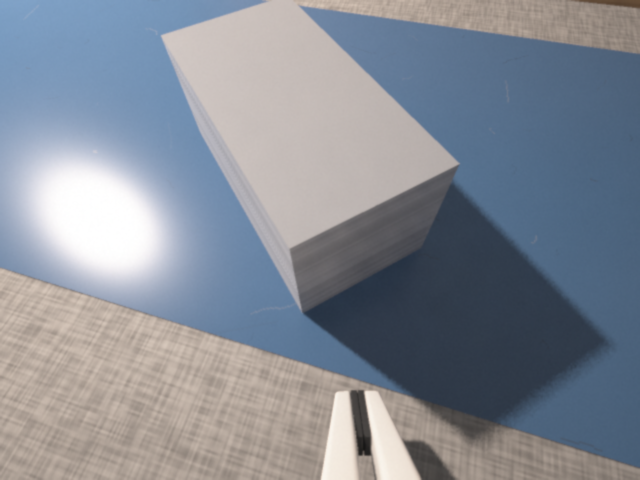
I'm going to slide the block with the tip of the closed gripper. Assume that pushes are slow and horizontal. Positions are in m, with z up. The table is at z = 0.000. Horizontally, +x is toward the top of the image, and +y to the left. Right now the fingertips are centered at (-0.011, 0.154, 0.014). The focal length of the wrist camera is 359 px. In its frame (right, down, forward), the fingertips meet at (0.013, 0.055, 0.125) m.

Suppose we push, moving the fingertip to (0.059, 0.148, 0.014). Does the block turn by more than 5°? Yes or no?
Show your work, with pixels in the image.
The push goes from (357, 398) to (363, 227).
In the image, it goes mostly up.
The center of mass is at (294, 144). Projected to the push's height, it's at (296, 166).
The push's line passes right of the center of mass.
Pushing up, right of the center of mass, turns it counterclockwise.
Answer: Yes

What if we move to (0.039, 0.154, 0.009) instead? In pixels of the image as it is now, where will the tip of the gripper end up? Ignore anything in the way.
(350, 274)

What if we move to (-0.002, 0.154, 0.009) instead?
(354, 372)

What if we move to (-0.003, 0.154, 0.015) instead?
(356, 373)

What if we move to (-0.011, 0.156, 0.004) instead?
(349, 402)
